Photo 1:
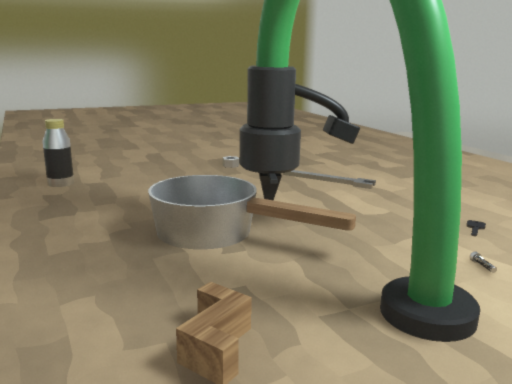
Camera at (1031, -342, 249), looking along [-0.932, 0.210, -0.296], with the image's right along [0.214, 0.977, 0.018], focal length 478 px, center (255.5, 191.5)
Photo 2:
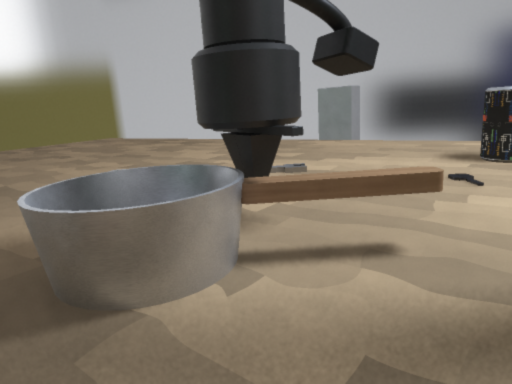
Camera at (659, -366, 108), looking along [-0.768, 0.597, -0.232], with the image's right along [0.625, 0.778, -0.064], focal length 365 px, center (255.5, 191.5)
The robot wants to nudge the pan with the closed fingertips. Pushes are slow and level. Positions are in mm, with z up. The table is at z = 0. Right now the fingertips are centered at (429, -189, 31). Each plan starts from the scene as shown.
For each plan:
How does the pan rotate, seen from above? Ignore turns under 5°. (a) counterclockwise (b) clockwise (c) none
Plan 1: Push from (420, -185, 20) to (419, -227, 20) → c
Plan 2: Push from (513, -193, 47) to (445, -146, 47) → a
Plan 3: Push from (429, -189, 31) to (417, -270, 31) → c
